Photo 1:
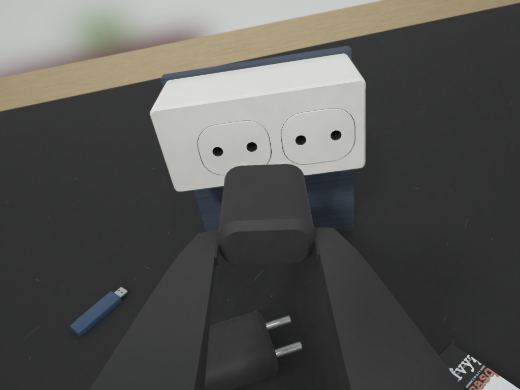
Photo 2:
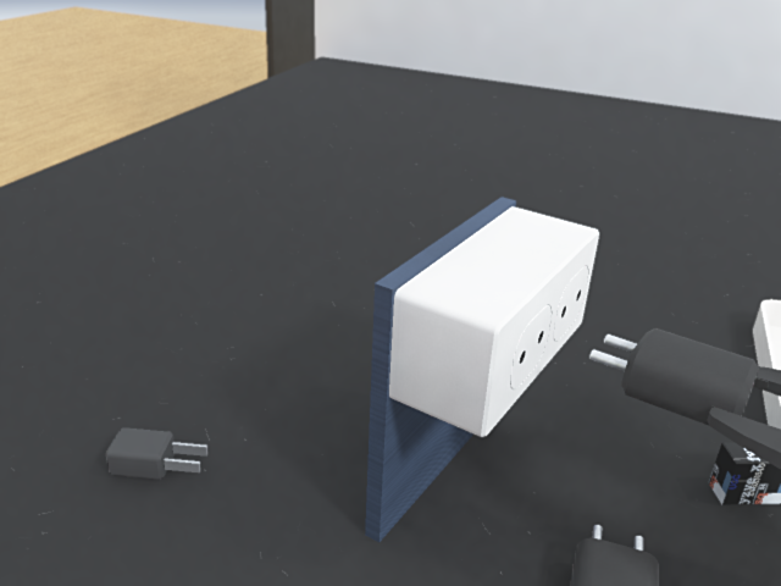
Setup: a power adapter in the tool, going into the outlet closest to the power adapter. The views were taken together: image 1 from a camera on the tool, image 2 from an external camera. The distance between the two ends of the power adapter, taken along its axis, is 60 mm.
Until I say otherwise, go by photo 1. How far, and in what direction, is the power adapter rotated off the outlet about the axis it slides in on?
6 degrees clockwise
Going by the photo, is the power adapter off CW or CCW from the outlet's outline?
It's off 6° CW.
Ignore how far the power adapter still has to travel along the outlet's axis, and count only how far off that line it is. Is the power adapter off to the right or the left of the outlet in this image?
The right
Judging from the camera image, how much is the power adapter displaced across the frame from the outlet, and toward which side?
15.4 mm toward the right
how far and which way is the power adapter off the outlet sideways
15.4 mm right
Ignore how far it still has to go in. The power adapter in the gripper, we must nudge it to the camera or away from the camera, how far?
Away from the camera, 4.2 mm.
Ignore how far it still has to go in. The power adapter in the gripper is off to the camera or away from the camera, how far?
To the camera, 4.2 mm.
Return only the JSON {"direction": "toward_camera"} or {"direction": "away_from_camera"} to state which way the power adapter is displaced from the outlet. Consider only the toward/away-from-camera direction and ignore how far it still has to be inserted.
{"direction": "toward_camera"}
